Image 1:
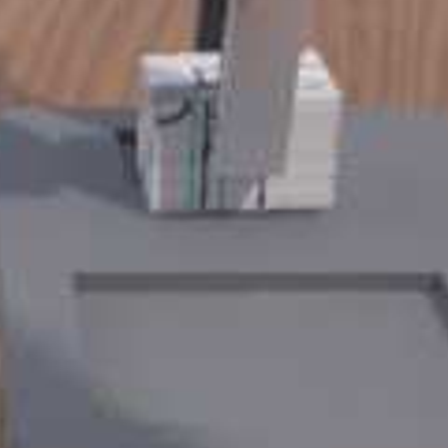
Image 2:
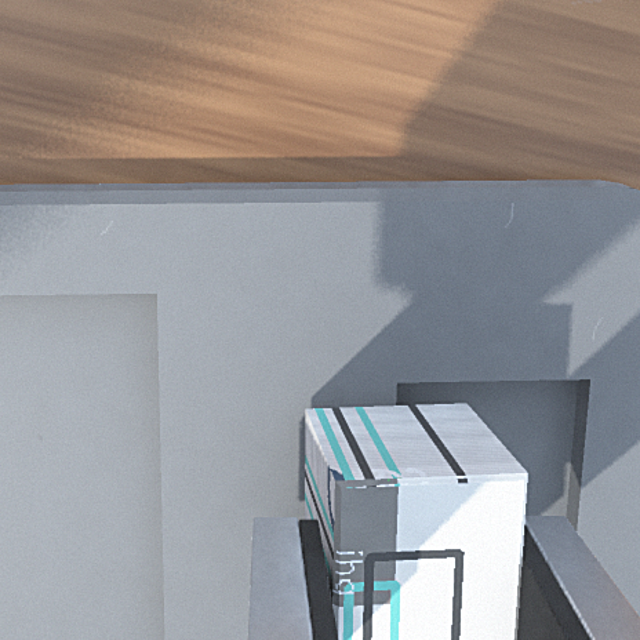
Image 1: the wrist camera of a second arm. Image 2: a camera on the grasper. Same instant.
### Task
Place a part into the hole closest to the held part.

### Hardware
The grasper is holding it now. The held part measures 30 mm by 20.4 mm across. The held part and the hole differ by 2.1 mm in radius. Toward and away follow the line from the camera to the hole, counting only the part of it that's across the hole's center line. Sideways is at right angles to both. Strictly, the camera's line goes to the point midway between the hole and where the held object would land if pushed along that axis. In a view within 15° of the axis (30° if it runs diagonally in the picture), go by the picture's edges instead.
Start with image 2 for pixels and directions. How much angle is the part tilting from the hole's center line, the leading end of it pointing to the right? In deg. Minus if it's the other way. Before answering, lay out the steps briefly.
Leading end at (382, 514)
20 mm back along its center line: (426, 606)
If it were straight, that would be at (418, 611)
The difference has a component of 8.8 px to the right
At about 9.34 px/mm, that's 8.8 / 9.34 = 0.9 mm
Its rear end leans asin(0.9 / 20) = 3° that way, so its leading end points to the left
Answer: -3
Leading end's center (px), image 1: (232, 186)
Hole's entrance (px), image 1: (217, 156)
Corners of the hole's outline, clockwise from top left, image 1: (114, 128), (300, 127), (327, 187), (128, 188)
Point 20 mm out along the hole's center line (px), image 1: (225, 52)
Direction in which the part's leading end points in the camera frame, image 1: [0.03, 0.90, 0.44]
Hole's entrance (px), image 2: (486, 505)
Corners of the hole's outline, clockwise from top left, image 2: (396, 382), (590, 379), (568, 619), (387, 624)
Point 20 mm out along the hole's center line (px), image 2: (542, 598)
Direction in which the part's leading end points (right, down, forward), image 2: [-0.08, -0.20, 0.98]
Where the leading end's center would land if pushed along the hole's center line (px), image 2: (381, 511)
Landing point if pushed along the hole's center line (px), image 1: (231, 191)

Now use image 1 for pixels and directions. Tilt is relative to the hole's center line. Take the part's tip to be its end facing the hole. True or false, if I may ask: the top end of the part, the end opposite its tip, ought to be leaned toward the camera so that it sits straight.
True
